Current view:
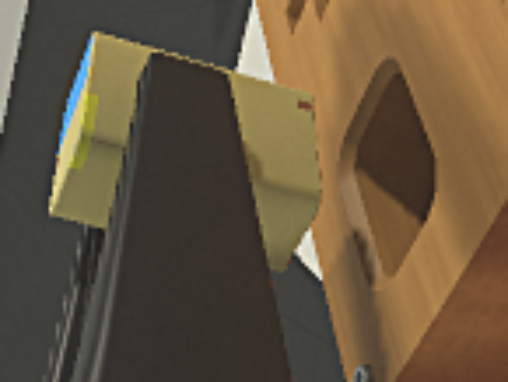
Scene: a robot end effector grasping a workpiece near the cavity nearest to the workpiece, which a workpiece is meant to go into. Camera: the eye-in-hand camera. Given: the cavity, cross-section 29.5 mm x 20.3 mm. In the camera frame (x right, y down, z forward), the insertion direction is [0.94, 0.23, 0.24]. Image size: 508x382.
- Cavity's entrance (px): (383,171)
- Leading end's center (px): (296,181)
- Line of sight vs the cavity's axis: 66°
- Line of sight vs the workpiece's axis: 74°
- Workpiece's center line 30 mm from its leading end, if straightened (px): (95,144)
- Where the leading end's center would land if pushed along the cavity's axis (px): (365,192)
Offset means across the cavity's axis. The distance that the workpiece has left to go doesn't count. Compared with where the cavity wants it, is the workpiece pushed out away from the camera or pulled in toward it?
Pushed out
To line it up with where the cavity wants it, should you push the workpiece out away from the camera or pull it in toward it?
Pull in
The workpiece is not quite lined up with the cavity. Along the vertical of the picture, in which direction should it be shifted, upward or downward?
Upward
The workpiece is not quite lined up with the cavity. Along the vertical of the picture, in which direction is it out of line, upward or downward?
Downward
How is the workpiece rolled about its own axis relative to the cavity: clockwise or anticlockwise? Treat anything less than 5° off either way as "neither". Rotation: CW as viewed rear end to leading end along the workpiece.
neither
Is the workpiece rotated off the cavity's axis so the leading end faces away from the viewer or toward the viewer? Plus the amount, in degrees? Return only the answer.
Toward, 4°
